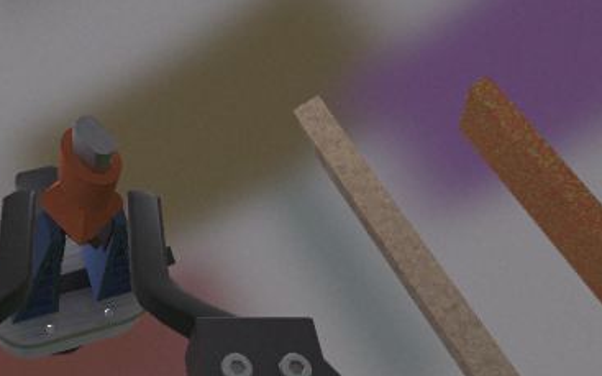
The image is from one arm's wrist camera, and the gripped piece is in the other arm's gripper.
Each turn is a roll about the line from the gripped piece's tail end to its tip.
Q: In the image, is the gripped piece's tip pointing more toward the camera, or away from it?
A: Toward

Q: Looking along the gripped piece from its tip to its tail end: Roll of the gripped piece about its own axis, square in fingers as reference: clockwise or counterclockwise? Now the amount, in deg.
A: 27 degrees counterclockwise
